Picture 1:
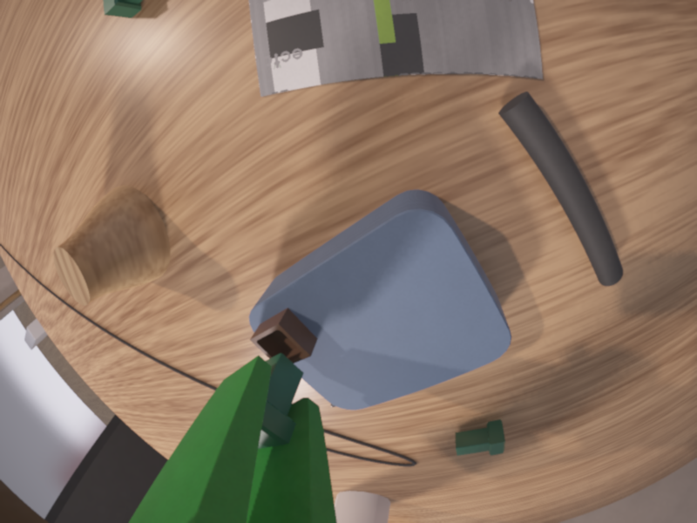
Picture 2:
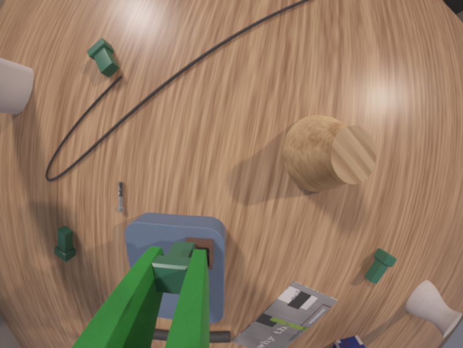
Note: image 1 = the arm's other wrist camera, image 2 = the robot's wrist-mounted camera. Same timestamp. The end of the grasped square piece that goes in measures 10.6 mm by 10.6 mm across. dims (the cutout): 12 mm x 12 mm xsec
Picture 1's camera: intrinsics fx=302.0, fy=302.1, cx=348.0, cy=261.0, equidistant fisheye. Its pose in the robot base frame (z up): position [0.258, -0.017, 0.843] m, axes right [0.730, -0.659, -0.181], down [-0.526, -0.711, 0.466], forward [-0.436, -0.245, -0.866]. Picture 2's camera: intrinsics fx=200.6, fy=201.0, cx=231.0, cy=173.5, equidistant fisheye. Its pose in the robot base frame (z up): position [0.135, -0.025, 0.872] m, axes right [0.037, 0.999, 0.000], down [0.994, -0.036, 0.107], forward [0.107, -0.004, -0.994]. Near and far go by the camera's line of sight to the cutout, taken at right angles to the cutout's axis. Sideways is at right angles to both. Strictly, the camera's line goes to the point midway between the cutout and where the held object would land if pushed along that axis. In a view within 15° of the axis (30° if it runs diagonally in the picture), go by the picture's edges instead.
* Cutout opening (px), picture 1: [279, 348]
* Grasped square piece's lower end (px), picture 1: [282, 368]
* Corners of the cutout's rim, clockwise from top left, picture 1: [255, 341], [278, 328], [304, 354], [280, 365]
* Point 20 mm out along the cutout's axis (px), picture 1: [254, 396]
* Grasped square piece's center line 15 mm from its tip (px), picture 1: [266, 403]
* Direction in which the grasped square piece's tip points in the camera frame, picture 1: [0.18, -0.47, 0.87]
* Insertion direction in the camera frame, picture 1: [0.18, -0.47, 0.87]
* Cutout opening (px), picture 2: [197, 257]
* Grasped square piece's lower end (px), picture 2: [185, 251]
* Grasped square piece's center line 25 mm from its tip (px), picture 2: [172, 279]
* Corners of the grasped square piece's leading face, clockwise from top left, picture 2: [174, 241], [194, 242], [195, 260], [176, 259]
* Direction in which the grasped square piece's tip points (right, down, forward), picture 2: [0.00, -0.11, 0.99]
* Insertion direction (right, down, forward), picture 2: [0.00, -0.11, 0.99]
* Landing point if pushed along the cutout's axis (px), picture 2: [185, 249]
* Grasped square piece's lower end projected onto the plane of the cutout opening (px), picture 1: [284, 364]

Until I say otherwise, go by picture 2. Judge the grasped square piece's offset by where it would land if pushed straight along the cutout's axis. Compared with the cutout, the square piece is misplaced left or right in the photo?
Left

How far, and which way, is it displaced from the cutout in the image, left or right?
7.3 mm left

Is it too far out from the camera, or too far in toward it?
Too far in toward the camera, 1.6 mm.

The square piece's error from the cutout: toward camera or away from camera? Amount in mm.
Toward camera, 1.6 mm.
